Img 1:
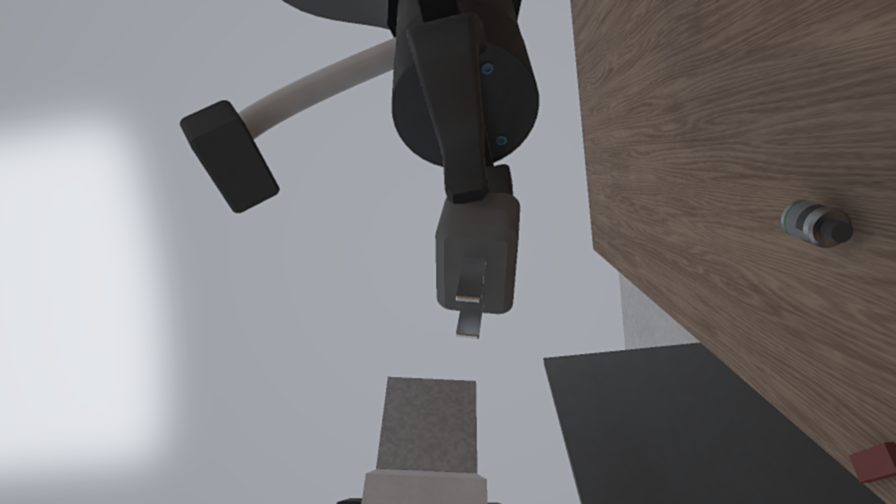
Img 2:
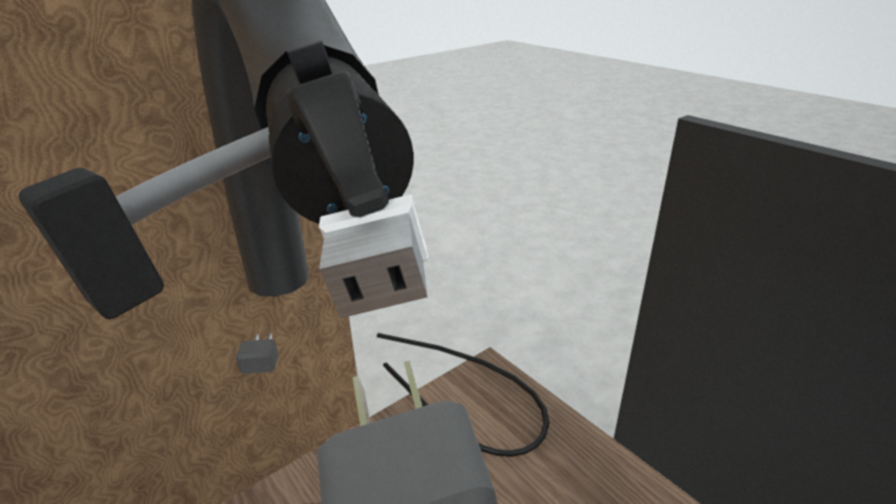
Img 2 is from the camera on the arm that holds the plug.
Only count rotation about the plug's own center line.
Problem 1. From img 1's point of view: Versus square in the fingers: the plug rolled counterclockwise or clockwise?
clockwise
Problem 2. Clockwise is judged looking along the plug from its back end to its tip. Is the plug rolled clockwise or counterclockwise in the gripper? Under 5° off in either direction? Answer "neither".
counterclockwise
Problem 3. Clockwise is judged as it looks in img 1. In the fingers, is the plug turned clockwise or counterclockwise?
clockwise
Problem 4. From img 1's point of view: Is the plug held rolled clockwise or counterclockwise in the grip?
clockwise
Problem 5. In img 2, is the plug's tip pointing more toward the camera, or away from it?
away
